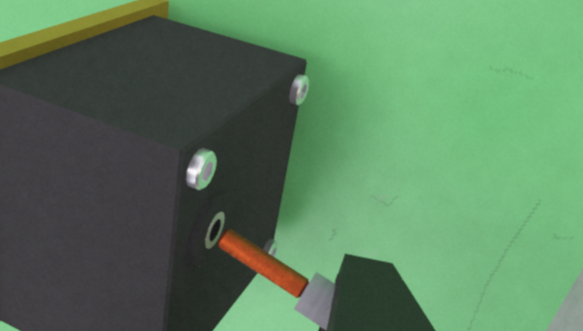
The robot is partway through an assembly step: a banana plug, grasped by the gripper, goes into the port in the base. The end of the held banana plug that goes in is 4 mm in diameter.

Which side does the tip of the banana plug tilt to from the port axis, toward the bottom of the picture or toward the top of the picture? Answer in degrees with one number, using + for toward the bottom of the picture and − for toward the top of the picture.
-10
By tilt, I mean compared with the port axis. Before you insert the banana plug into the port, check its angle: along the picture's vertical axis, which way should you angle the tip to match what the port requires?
Down
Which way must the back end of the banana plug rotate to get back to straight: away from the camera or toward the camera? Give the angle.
Toward the camera, 8°
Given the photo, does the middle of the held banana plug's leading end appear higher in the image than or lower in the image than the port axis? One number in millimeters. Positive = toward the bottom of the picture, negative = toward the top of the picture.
0.6
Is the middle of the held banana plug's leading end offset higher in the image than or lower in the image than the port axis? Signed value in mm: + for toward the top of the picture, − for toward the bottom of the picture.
-0.6
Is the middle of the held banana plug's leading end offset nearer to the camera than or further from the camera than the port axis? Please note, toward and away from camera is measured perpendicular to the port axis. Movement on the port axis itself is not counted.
nearer
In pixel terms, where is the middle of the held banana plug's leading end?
(222, 236)
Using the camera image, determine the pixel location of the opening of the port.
(215, 230)
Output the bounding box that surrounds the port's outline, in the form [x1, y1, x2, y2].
[209, 218, 220, 241]
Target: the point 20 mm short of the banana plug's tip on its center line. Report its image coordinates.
(314, 296)
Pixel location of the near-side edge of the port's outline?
(211, 228)
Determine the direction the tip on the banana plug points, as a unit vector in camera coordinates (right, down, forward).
[-0.84, -0.50, 0.21]
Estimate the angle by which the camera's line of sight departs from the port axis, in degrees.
71°
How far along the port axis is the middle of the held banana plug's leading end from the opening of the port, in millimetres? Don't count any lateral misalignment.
2.2 mm
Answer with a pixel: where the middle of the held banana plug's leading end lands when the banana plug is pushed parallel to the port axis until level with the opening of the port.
(211, 232)
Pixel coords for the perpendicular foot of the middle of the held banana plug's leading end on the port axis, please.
(225, 234)
